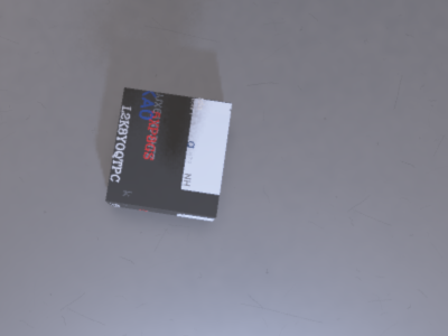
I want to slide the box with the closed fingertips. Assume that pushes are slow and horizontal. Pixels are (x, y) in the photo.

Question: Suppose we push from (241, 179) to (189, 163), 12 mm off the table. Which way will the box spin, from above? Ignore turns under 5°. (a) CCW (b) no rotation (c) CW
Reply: b
